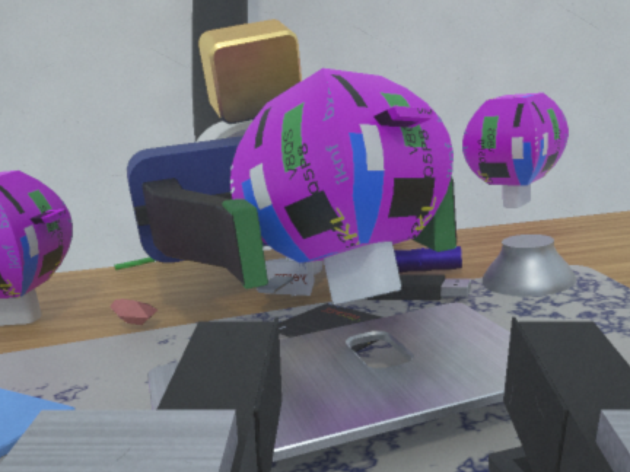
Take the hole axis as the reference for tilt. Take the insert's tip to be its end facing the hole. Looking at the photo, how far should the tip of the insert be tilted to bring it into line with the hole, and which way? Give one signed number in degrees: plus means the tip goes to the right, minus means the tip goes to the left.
-6.4°
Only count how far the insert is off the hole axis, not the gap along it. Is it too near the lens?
No
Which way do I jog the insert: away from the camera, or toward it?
toward
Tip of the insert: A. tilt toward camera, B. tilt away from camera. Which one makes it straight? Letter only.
B
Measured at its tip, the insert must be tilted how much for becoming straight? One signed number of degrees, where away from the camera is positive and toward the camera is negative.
+20.4°
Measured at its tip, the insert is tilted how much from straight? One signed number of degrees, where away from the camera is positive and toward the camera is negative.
-20.4°
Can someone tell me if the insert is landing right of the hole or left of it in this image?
It's landing left of it.
